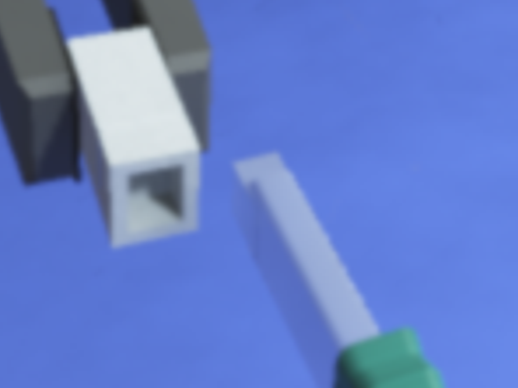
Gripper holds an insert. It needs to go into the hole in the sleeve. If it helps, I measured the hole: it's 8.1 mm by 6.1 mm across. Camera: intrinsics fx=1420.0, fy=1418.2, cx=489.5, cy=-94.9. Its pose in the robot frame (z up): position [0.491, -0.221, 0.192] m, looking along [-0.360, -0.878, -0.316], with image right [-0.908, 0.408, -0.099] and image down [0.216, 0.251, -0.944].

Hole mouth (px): (155, 198)
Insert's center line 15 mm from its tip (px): (302, 275)
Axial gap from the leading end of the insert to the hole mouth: 0 mm
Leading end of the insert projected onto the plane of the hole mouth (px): (252, 178)

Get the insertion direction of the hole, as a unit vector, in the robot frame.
[0.00, -0.97, 0.26]
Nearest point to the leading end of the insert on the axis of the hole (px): (156, 200)

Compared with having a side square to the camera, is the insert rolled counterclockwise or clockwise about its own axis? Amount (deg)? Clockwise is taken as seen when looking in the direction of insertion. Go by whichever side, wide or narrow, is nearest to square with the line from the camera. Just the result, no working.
22° clockwise
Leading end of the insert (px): (253, 180)

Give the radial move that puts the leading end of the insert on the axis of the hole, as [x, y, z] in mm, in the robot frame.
[10.6, 0.3, 1.1]
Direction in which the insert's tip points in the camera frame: [-0.46, -0.51, 0.73]

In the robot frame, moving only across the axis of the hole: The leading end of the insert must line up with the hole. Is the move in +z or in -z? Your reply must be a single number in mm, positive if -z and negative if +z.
-1

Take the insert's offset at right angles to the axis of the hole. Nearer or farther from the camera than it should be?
farther

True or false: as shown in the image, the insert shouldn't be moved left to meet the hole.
False

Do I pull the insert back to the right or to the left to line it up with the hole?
left

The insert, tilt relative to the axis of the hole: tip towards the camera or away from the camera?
Towards

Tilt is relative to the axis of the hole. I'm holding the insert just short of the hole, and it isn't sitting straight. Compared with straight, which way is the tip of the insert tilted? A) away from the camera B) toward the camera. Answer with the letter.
B

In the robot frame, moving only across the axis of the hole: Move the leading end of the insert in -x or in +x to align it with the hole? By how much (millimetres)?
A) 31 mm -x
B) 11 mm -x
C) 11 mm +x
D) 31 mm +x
C

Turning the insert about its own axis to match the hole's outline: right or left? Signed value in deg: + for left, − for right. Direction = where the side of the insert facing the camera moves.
-1

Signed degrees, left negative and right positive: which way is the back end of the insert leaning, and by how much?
+2°
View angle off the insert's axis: 47°
